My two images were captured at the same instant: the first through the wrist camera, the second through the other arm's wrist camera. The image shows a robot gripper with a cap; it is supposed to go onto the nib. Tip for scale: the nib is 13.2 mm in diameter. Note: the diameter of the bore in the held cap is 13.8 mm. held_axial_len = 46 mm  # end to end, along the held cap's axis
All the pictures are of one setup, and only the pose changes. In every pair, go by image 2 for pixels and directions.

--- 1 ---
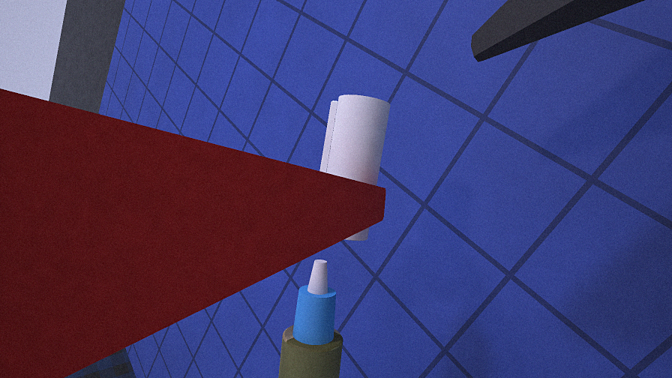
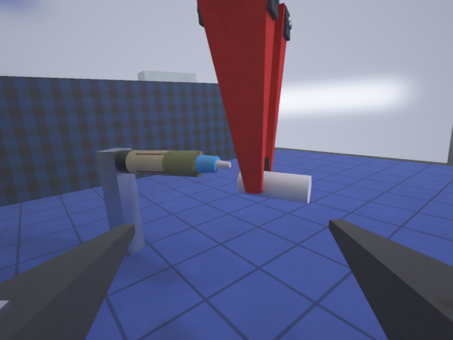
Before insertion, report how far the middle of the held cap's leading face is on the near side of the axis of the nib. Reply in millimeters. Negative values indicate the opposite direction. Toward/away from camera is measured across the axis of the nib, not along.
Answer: -5
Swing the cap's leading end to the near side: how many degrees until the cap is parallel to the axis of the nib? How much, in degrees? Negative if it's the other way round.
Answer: 1
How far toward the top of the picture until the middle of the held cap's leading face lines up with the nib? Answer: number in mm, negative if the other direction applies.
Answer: 11

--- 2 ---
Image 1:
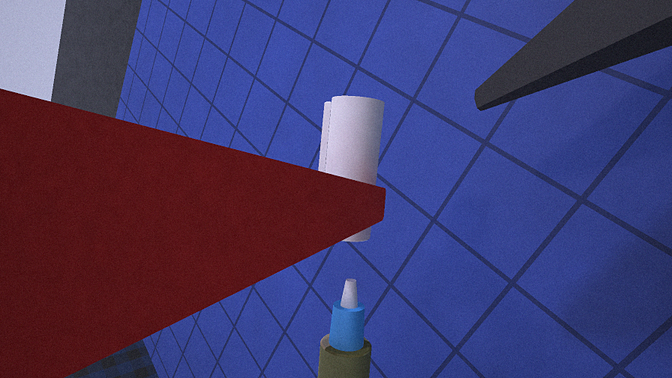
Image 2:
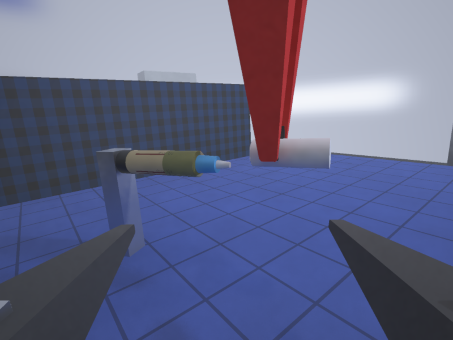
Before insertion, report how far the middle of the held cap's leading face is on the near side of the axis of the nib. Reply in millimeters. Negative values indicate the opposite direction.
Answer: 4
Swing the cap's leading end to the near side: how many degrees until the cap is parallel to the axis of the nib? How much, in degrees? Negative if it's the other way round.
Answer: 2
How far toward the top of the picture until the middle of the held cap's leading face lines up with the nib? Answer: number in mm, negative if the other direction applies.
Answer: -9

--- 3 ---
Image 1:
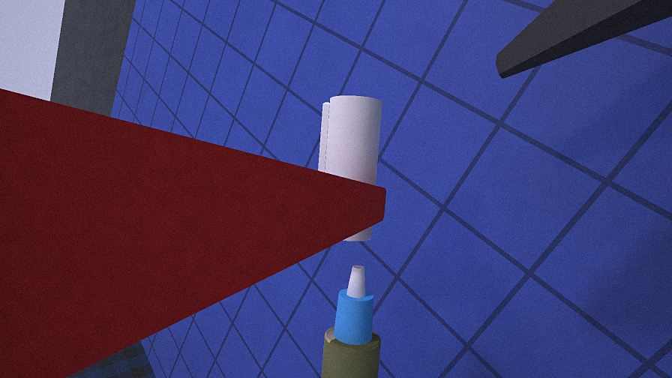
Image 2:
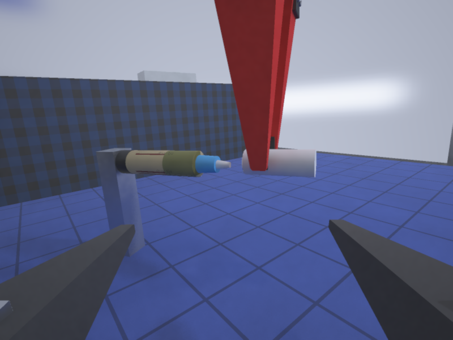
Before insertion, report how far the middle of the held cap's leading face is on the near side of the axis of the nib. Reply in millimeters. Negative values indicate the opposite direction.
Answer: -5
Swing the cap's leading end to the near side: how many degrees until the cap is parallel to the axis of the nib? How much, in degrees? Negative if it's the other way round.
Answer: 0
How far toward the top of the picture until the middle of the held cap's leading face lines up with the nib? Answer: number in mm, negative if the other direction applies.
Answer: -3

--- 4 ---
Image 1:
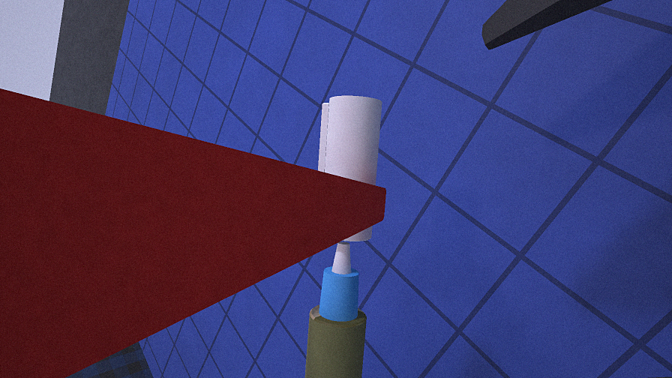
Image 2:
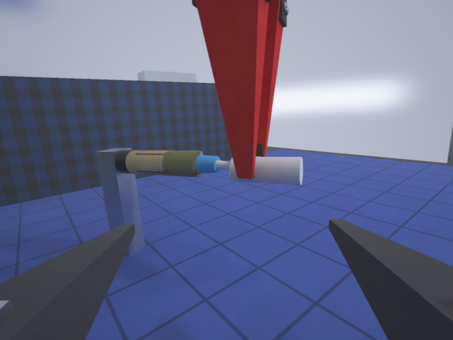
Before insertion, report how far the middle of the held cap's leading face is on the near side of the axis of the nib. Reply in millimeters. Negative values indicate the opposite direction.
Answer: -3
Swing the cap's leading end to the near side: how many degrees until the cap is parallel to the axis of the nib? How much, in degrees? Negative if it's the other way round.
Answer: 0
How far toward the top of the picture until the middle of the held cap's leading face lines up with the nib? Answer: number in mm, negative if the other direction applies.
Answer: 3

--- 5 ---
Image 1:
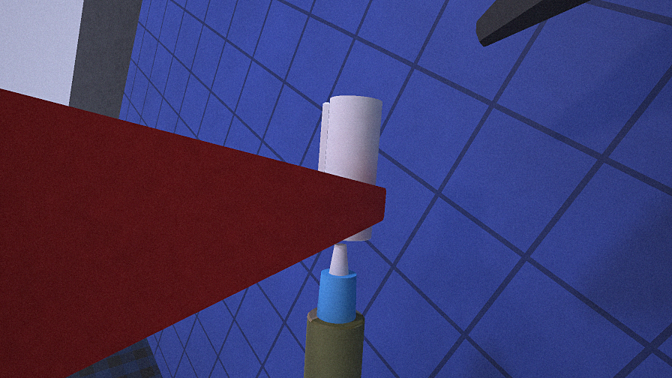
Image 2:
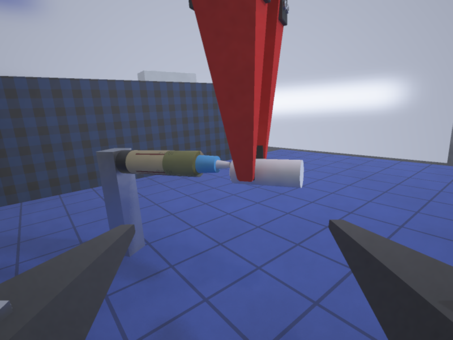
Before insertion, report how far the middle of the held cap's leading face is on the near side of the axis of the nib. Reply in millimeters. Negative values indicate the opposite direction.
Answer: -3
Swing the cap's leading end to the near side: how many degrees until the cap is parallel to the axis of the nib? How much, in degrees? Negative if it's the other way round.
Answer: 1
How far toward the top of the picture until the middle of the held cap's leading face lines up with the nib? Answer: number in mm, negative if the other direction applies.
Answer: 4

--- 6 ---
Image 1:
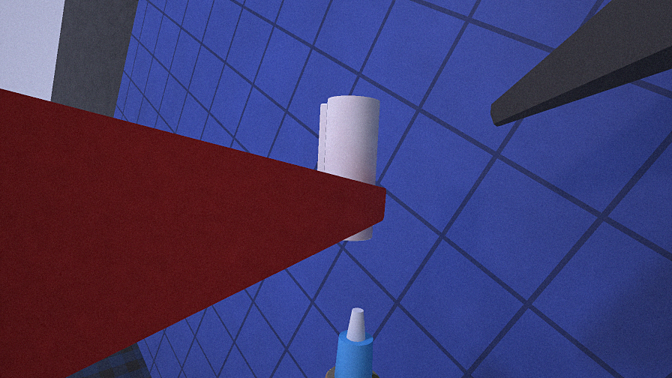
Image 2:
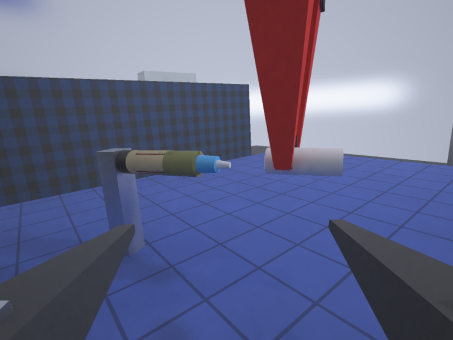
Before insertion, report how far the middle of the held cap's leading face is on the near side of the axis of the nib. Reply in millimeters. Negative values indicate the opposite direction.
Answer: -5
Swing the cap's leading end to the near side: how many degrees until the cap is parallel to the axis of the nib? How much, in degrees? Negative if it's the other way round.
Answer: -1
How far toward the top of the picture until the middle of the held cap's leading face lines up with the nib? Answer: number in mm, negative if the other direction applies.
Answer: -3
